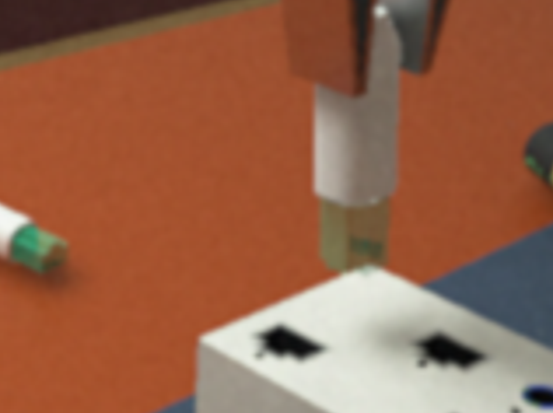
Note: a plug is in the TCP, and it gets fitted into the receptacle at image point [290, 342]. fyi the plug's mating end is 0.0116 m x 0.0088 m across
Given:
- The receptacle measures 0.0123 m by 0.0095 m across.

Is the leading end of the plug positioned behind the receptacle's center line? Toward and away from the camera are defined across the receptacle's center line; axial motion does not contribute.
yes

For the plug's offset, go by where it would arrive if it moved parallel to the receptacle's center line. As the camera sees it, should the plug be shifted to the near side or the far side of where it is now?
the near side

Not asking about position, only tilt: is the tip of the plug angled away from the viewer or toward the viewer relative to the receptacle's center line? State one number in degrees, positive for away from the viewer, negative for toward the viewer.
-3.0

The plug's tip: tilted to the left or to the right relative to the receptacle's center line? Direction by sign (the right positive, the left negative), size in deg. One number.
4.0

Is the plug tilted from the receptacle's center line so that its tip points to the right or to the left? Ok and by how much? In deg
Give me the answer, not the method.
4.0° right
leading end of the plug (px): [354, 263]
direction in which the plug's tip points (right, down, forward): [0.06, 0.91, 0.42]
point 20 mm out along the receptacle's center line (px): [297, 252]
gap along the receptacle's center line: 16.1 mm
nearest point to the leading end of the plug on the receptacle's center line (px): [296, 270]
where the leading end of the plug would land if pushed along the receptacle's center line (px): [347, 334]
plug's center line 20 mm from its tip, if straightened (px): [363, 169]
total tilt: 5.0°
